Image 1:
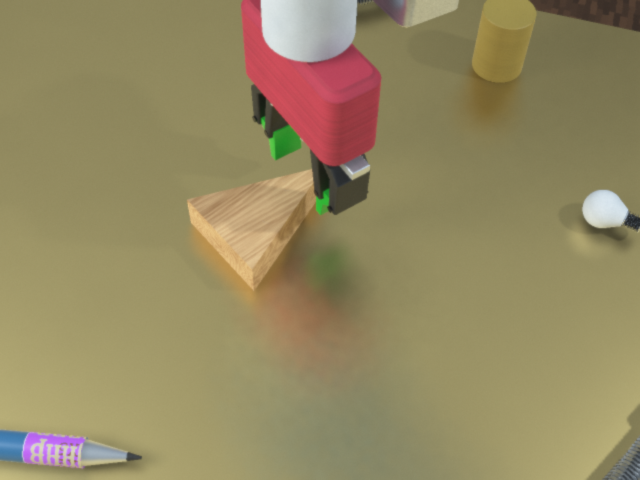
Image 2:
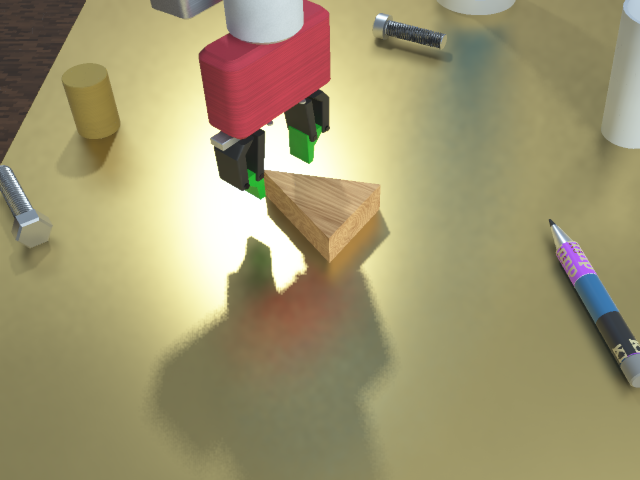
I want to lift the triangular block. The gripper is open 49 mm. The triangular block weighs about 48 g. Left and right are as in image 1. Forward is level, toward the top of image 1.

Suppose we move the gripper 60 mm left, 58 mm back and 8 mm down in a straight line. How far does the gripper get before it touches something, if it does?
About 33 mm
